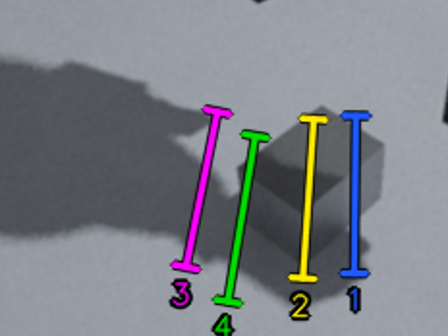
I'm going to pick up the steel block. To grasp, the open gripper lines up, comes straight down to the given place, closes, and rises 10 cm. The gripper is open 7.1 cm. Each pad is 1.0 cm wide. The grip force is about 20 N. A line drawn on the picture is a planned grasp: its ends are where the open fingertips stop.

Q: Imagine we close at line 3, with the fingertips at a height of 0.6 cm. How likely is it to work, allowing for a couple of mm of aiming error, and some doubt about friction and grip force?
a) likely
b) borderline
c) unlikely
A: c
